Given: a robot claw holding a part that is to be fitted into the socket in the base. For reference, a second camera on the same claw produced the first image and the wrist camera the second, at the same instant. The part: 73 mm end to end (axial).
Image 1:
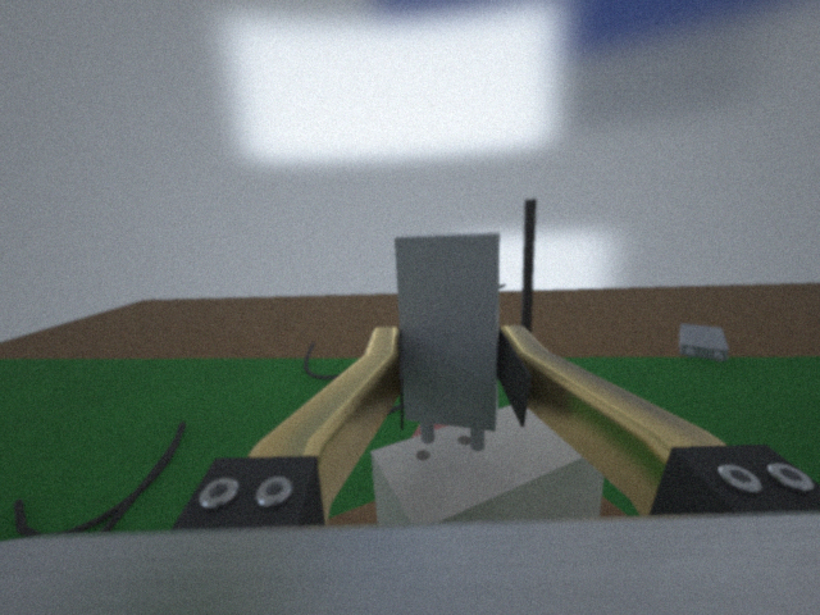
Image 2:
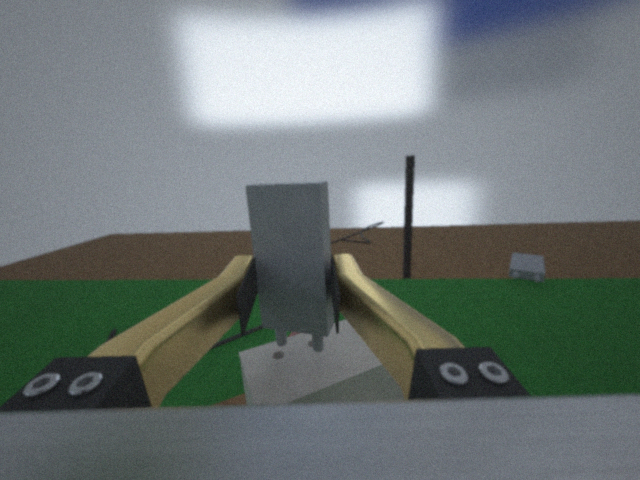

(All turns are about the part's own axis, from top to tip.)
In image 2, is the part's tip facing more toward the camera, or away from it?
Away
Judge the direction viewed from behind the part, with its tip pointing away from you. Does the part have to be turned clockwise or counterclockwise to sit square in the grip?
Counterclockwise
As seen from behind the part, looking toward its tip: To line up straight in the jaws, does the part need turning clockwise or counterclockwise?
Counterclockwise
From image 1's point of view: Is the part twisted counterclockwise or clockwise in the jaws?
Clockwise
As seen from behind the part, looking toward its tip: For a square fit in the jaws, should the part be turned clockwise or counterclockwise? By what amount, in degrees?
19° counterclockwise
